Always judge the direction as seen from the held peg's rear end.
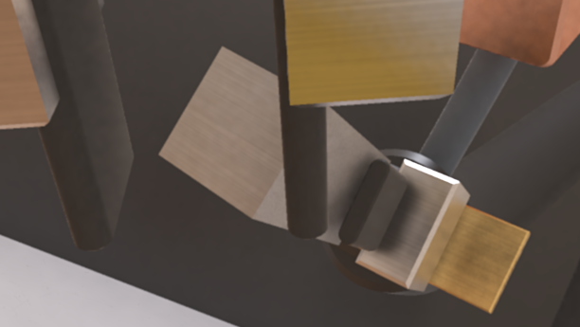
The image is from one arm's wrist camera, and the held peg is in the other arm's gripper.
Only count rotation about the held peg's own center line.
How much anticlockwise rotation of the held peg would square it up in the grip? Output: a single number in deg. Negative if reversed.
-6.6

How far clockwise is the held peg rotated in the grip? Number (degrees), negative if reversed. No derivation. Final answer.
-6.6
